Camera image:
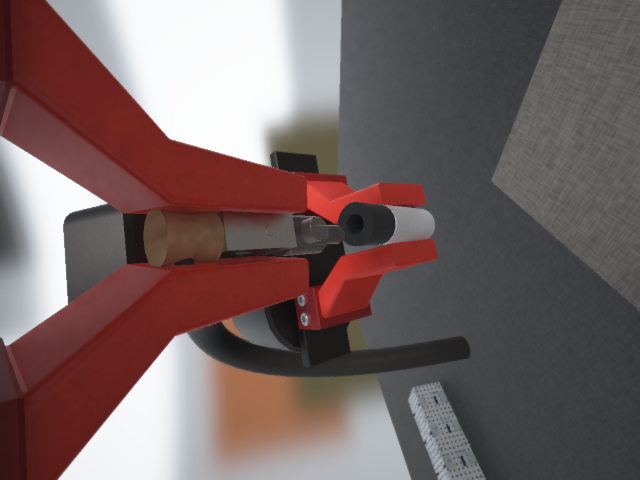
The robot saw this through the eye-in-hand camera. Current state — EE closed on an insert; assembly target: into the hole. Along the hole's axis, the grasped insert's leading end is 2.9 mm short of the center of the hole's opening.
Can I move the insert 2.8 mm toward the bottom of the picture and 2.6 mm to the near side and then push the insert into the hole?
Not yet. That move goes the wrong way. Move the insert 2.8 mm toward the top of the picture and 2.6 mm to the near side. Then guide it straight in.
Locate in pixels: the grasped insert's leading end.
(341, 234)
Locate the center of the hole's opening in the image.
(355, 224)
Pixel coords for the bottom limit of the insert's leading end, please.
(340, 239)
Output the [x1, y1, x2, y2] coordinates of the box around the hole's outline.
[346, 213, 363, 234]
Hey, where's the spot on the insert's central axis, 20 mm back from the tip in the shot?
(285, 235)
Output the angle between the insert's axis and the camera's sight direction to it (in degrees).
39
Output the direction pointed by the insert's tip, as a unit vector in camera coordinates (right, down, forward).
[0.67, -0.03, 0.74]
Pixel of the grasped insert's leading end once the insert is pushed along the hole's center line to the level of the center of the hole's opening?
(347, 234)
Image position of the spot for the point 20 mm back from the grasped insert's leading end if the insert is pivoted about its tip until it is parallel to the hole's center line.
(285, 235)
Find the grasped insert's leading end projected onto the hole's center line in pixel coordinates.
(348, 224)
